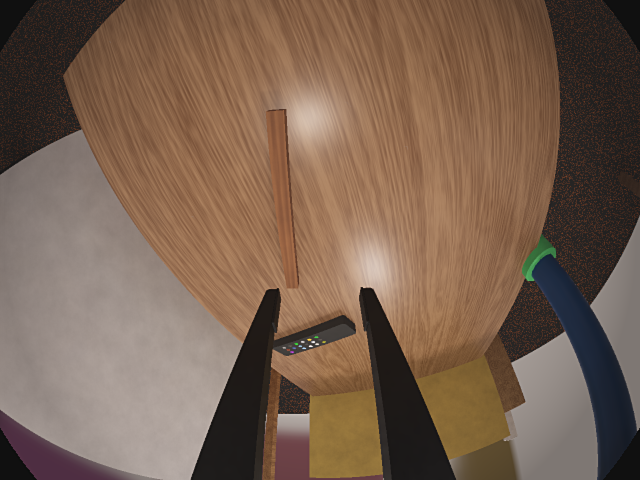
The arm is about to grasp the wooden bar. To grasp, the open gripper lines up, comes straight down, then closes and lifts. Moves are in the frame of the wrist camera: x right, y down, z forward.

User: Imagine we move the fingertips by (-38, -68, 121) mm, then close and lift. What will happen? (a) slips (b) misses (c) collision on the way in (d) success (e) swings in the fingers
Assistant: d

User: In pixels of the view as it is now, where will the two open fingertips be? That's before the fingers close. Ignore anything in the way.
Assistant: (265, 204) and (304, 203)
